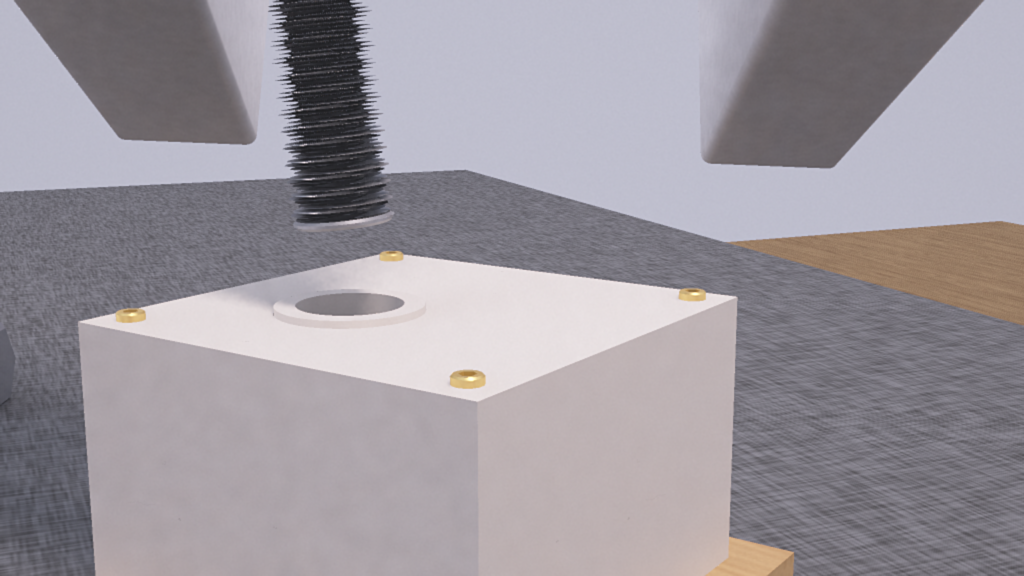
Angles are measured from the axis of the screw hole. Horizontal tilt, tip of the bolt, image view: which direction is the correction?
Left
